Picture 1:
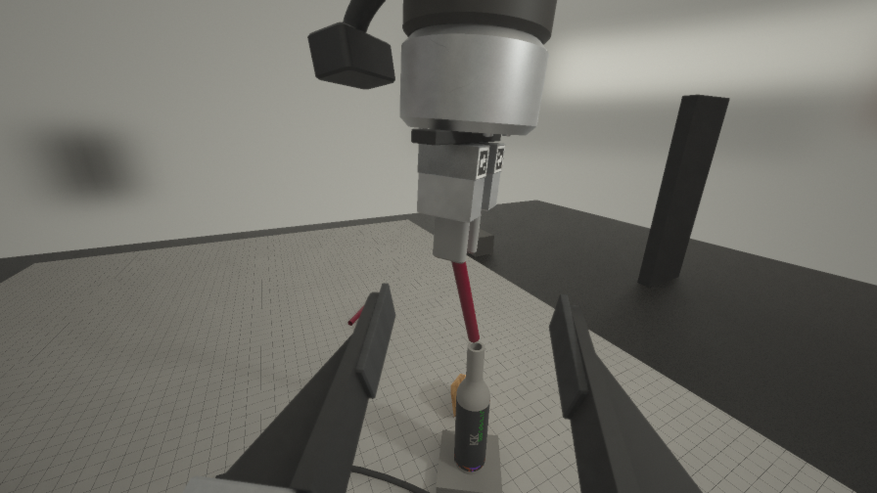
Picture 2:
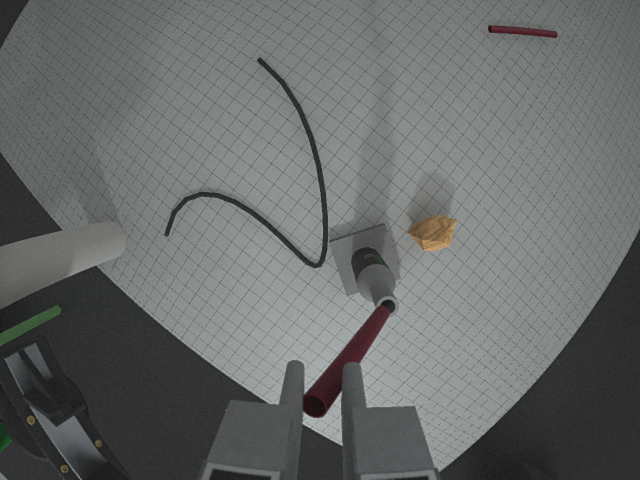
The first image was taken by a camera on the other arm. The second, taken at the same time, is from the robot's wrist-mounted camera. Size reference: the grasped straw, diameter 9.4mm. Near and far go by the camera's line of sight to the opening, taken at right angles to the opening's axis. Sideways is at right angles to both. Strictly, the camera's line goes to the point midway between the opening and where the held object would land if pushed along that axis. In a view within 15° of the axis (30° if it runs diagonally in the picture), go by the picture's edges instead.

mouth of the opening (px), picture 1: (476, 346)
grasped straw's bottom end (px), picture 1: (473, 337)
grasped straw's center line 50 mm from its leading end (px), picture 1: (465, 294)
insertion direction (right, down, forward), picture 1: [-0.01, 0.94, 0.33]
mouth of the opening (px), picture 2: (387, 307)
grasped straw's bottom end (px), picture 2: (382, 313)
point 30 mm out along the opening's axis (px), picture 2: (396, 326)
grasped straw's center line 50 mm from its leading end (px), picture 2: (359, 345)
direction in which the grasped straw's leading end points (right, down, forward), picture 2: [0.36, -0.08, 0.93]
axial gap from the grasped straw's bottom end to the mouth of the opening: 11.8 mm
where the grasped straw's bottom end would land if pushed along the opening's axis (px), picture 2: (379, 306)
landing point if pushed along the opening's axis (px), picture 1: (473, 349)
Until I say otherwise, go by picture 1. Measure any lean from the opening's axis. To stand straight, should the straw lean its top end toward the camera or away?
away
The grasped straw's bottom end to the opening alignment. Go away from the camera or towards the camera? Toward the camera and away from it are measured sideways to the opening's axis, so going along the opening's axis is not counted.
away
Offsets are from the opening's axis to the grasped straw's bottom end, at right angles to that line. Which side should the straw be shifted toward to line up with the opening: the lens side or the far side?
the far side
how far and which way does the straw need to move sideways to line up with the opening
2.3 mm right
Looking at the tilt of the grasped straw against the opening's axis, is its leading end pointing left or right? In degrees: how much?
right, 9 degrees
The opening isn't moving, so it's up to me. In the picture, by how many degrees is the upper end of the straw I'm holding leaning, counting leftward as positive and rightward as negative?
9°
